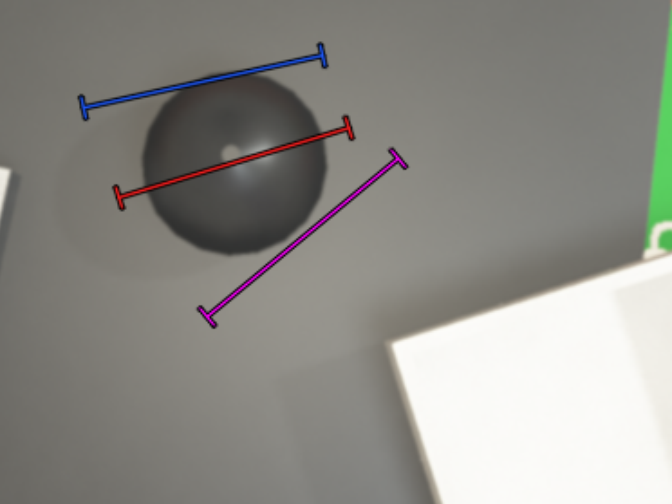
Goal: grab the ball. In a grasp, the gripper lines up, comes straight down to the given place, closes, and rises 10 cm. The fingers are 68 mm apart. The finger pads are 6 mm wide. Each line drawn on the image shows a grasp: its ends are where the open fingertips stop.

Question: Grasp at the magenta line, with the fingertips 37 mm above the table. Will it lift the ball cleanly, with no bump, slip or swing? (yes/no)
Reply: no
